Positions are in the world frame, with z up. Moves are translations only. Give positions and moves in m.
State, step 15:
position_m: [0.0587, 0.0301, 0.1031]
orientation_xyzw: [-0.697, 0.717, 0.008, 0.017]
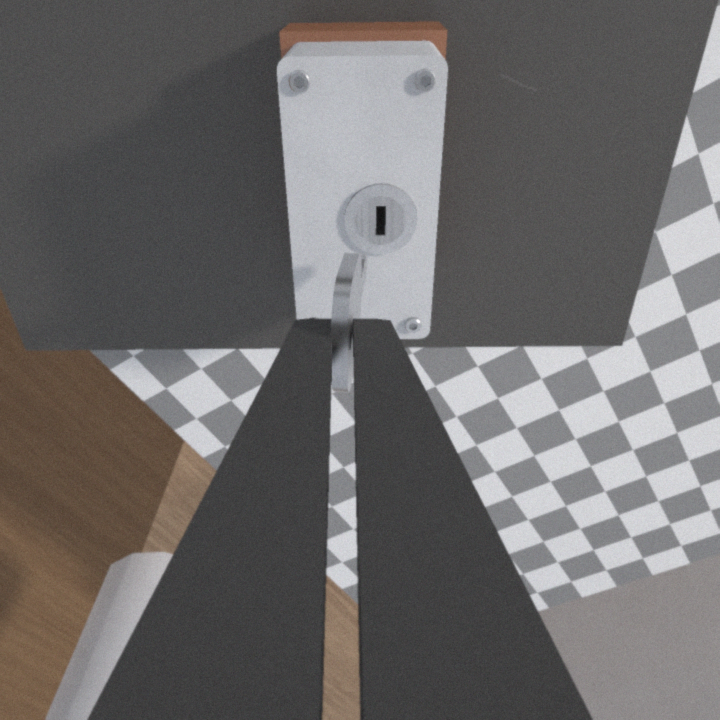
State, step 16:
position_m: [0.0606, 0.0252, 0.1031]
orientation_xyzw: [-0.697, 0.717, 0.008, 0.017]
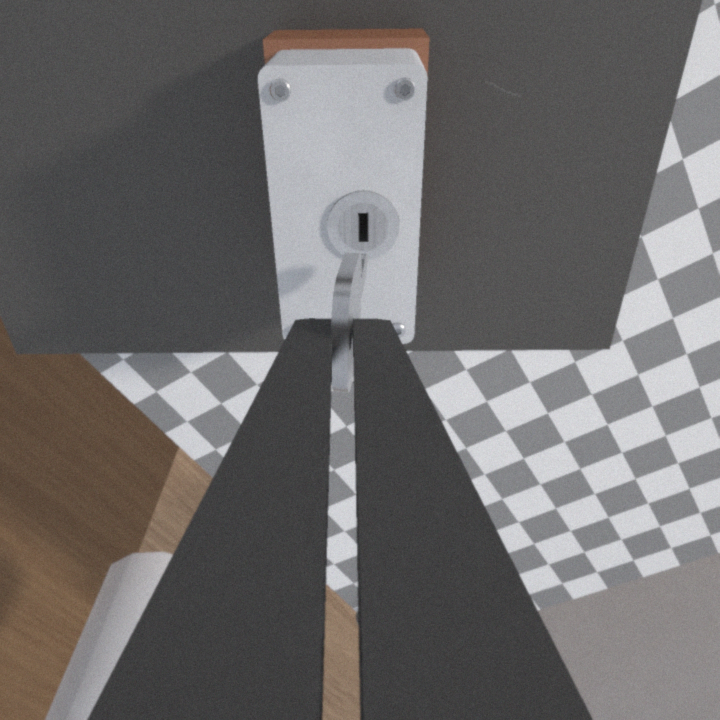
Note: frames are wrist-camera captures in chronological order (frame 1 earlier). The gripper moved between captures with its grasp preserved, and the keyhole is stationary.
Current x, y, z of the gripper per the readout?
[0.0606, 0.0252, 0.1031]
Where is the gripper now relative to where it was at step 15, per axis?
[0.0019, -0.0049, 0.0000]
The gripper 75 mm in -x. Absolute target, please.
[-0.0144, 0.0252, 0.1031]
